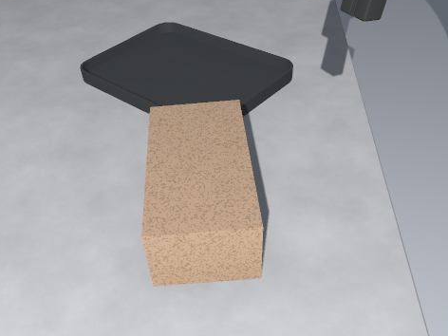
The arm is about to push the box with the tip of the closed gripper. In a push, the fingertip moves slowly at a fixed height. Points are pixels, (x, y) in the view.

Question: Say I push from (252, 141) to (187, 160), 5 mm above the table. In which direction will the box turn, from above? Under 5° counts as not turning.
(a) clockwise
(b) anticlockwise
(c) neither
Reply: b
